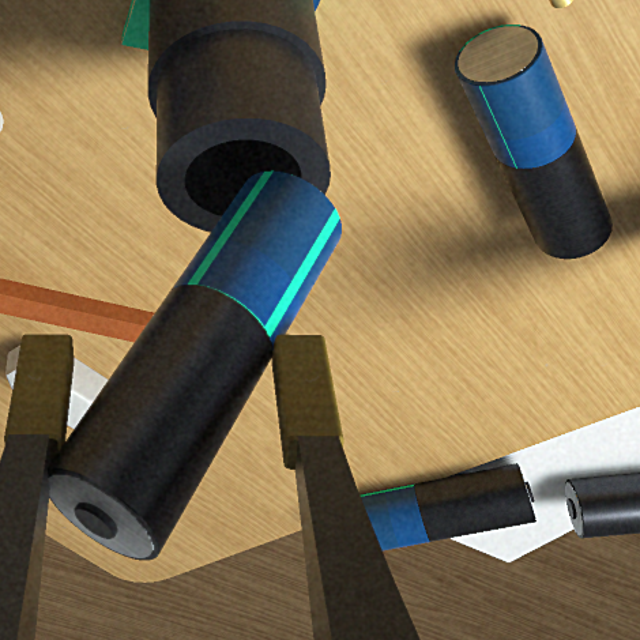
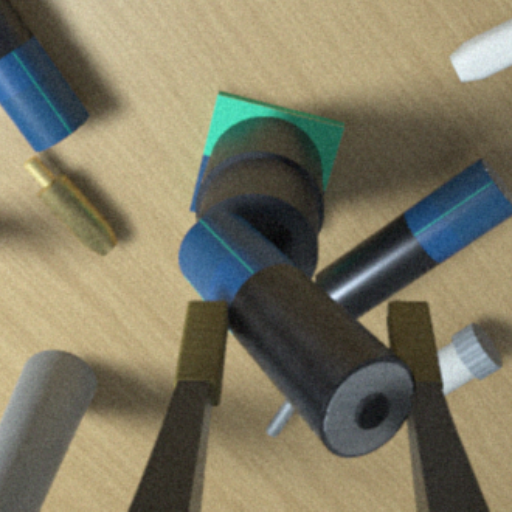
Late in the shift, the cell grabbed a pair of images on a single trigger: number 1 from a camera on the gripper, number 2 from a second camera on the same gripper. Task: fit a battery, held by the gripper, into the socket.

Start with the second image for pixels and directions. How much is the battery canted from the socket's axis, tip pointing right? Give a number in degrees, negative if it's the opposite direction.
-29
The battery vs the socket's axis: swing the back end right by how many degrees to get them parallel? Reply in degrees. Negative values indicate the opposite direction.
-29
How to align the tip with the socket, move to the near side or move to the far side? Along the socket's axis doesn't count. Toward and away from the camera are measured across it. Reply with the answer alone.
far side
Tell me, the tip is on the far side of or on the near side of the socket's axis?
near side
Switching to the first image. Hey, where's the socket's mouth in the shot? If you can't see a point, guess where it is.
(242, 180)
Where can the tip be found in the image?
(291, 211)
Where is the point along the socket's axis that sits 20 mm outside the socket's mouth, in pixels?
(248, 262)
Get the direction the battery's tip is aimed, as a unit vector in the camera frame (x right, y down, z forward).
[0.51, -0.61, 0.61]
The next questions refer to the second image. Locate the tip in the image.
(216, 249)
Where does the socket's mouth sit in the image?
(254, 253)
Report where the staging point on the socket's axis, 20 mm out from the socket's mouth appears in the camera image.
(249, 292)
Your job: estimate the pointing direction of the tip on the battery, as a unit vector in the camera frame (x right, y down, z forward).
[-0.46, -0.30, 0.83]
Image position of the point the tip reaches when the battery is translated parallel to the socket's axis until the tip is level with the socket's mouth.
(218, 240)
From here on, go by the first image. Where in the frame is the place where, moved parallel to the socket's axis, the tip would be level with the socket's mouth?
(289, 192)
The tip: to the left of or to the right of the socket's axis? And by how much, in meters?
right, 0.0087 m
